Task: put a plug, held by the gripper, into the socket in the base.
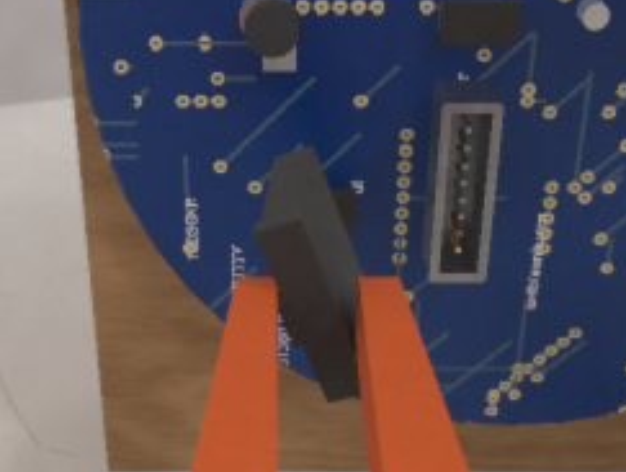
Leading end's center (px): [324, 228]
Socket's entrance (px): [464, 196]
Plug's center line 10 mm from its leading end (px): [320, 270]
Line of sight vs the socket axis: 27 degrees
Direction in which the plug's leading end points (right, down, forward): [0.09, -0.55, 0.83]
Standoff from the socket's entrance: 7.0 mm
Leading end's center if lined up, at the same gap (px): [472, 220]

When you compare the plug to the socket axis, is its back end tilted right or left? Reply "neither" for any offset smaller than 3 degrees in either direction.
Left

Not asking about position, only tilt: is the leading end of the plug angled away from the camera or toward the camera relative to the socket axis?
Toward

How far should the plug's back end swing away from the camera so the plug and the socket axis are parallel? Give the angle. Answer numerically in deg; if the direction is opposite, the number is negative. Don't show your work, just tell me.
-2

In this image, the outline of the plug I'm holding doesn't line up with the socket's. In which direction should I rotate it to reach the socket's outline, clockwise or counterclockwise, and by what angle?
Clockwise, 20°.

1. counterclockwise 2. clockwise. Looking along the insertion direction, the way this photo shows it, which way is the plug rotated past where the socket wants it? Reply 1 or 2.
1

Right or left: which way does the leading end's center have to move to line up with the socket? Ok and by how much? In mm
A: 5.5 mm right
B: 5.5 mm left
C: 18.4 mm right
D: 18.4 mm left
C

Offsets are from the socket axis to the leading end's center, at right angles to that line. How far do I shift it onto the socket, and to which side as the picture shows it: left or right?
18.4 mm to the right

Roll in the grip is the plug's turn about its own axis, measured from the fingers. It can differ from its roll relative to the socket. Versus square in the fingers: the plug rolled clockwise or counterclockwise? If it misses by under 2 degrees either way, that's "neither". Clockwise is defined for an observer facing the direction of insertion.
Counterclockwise
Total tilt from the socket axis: 6 degrees
